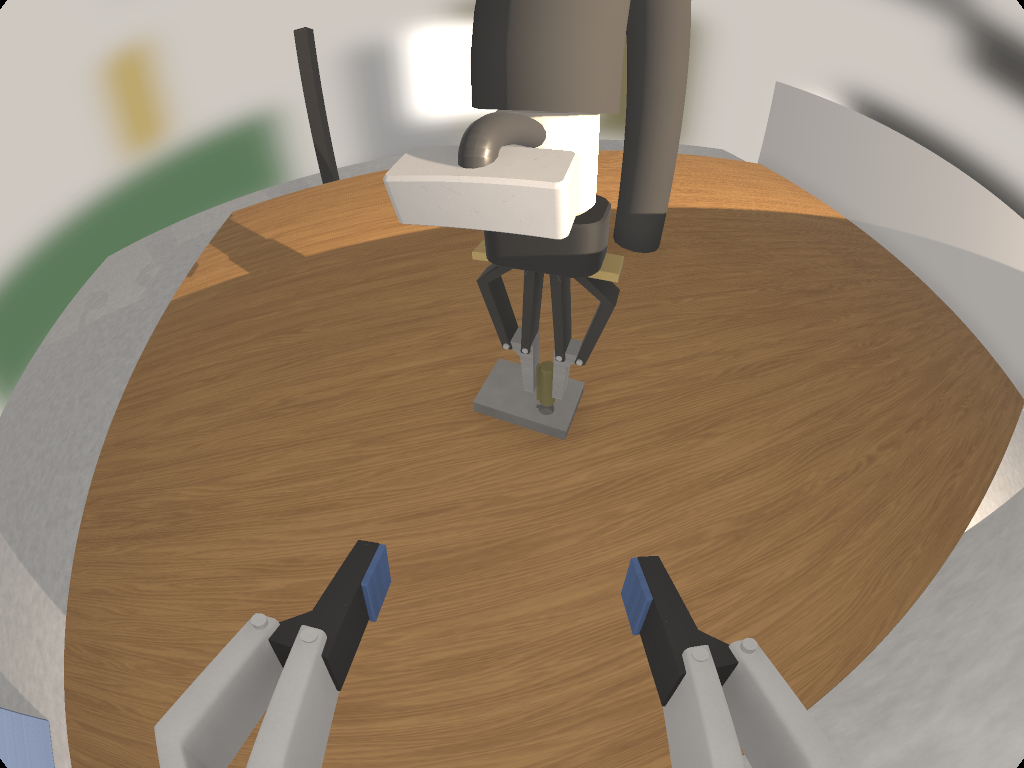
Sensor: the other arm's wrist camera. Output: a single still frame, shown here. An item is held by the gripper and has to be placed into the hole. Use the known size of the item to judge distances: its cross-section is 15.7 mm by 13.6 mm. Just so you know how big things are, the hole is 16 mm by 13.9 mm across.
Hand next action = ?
Swing the item's top 2° right, pivoting on its leading end. Move the item 1 mm towards the camera. Then guide it straight in.
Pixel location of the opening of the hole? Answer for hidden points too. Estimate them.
(546, 408)
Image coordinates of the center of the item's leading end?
(547, 401)
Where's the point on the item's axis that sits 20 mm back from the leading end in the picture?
(547, 385)
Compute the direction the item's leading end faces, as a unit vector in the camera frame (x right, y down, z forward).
[0.05, 0.67, 0.74]
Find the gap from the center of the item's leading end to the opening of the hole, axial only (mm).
8
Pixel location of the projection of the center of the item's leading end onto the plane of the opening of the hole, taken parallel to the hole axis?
(546, 407)
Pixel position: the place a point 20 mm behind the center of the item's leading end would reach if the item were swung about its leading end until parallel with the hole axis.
(548, 385)
